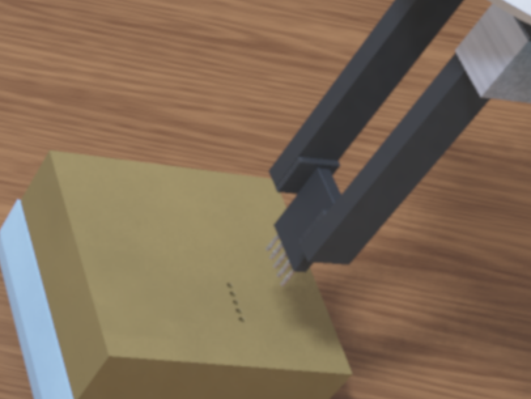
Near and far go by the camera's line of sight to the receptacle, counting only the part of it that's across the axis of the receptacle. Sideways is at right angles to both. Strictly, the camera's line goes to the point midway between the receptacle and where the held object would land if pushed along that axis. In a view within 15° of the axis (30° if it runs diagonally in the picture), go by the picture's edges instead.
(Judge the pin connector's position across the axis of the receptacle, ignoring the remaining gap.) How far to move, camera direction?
5.7 mm away from the camera.
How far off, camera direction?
5.7 mm too close to the camera.
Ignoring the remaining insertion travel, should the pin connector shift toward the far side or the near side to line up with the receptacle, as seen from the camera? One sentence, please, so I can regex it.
It should shift toward the far side.
